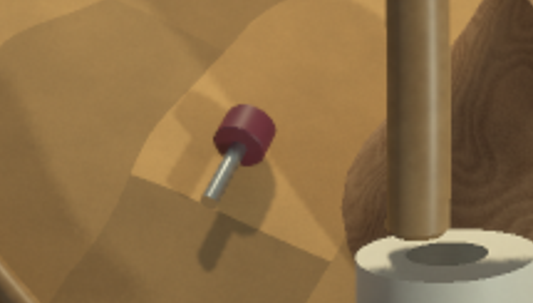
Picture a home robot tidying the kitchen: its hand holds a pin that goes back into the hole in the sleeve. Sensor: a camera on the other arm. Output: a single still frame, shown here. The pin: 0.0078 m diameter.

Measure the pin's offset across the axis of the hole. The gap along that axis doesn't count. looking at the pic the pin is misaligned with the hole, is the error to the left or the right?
to the left
